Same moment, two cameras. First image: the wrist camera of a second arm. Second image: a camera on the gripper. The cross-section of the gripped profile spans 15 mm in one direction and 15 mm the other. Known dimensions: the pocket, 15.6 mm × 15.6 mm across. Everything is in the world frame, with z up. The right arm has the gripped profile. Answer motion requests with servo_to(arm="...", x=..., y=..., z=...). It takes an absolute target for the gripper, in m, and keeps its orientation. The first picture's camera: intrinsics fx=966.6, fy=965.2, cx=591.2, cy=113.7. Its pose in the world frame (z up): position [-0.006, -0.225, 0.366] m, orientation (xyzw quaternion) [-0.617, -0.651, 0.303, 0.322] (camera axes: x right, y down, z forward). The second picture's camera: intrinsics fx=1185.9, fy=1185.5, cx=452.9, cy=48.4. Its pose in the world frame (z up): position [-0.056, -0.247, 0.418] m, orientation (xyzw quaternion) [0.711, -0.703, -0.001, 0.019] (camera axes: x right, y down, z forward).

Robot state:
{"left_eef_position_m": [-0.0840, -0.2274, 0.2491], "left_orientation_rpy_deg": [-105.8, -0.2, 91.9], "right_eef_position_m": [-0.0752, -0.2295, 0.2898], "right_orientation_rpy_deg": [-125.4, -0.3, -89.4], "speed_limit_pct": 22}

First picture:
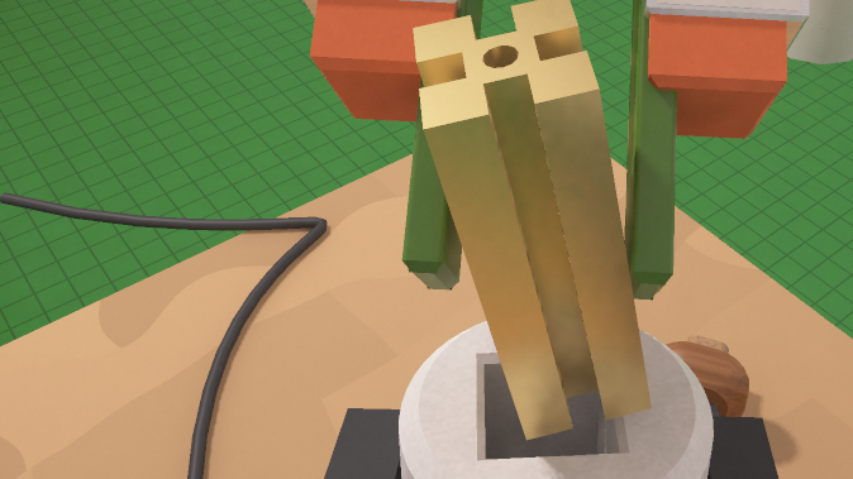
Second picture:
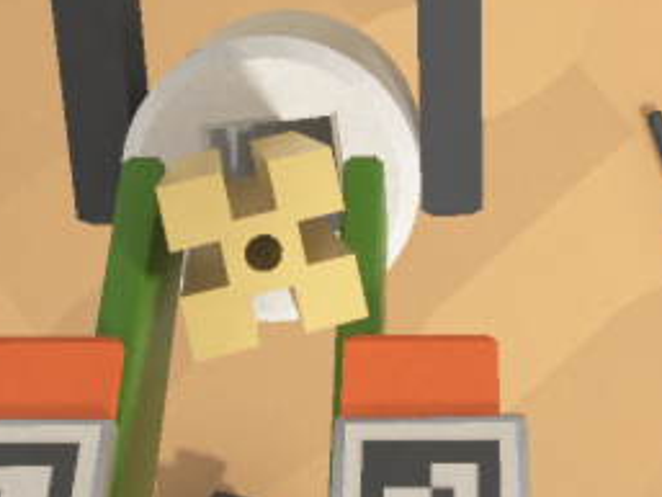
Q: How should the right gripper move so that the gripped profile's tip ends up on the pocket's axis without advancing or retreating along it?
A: servo_to(arm="right", x=-0.0737, y=-0.2328, z=0.2900)
